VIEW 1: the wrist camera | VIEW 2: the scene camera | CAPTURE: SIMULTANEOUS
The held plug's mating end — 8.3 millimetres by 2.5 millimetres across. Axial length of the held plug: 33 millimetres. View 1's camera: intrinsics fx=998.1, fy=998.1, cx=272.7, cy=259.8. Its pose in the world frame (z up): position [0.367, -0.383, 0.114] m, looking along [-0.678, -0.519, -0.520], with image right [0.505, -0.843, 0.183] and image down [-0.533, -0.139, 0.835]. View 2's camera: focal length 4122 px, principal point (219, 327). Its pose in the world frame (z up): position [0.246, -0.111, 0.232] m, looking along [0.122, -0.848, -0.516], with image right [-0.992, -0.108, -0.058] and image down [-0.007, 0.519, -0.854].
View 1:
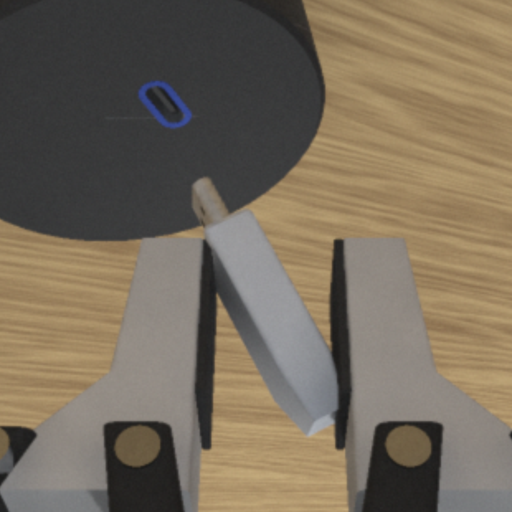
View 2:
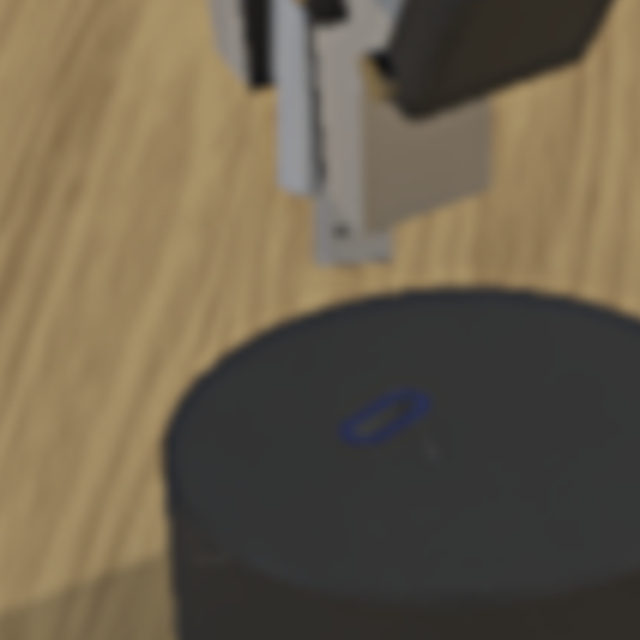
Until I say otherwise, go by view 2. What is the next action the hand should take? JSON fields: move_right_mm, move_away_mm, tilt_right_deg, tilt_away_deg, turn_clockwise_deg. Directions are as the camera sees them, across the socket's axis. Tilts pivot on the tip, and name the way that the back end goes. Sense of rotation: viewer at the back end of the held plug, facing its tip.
{"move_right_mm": 2.2, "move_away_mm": -1.7, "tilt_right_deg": -2, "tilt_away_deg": -21, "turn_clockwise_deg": -23}
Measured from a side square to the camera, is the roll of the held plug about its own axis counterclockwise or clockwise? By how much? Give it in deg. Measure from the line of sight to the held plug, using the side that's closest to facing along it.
Hard to tell from this view: somewhere between 11.0° counterclockwise and 42.0° counterclockwise. I'd look again from closer, or from another side.
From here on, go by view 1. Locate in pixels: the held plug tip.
(200, 191)
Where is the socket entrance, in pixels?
(165, 104)
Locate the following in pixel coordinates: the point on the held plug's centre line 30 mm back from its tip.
(312, 397)
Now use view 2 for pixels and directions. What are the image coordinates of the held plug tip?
(354, 263)
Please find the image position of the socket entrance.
(385, 417)
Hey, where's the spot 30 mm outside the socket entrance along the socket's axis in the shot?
(373, 142)
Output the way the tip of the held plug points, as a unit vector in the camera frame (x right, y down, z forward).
[0.01, 0.98, 0.19]
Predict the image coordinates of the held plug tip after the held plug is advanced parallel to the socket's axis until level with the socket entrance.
(361, 409)
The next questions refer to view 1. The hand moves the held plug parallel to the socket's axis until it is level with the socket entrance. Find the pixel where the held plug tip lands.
(182, 95)
